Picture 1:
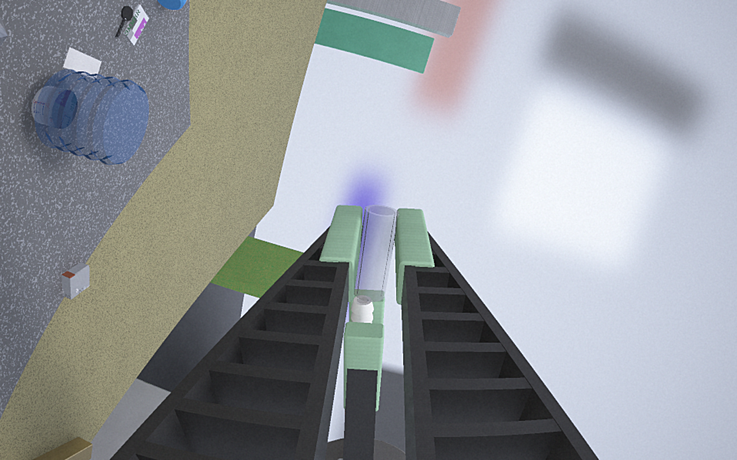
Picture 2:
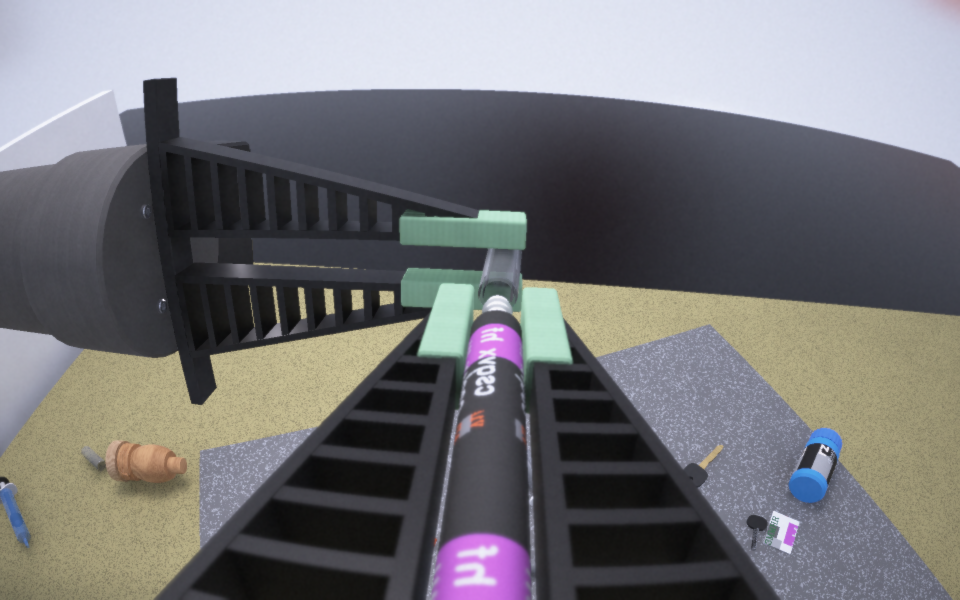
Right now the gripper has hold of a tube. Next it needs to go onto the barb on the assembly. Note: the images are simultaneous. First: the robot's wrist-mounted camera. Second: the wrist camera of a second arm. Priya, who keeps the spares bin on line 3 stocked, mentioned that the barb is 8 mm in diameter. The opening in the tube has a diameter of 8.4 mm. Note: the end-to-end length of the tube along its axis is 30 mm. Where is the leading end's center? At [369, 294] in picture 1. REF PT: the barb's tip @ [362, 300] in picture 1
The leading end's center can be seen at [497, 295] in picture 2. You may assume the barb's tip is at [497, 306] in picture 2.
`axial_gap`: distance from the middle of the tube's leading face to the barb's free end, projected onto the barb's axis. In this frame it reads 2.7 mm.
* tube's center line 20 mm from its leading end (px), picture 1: [377, 240]
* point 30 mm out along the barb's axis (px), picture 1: [365, 220]
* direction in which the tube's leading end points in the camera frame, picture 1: [-0.13, 0.92, 0.37]
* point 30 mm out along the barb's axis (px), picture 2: [499, 269]
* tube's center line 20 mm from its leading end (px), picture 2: [502, 264]
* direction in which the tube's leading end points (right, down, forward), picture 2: [-0.10, 0.46, -0.88]
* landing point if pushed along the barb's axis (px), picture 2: [497, 298]
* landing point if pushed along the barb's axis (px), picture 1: [368, 300]
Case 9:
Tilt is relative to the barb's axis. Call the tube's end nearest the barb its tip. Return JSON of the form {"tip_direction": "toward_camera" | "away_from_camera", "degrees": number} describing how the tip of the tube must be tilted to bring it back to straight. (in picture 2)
{"tip_direction": "toward_camera", "degrees": 5.2}
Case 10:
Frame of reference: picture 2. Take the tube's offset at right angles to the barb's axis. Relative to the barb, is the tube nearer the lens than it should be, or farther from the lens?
Nearer
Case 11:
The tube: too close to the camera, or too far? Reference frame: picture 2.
Too close
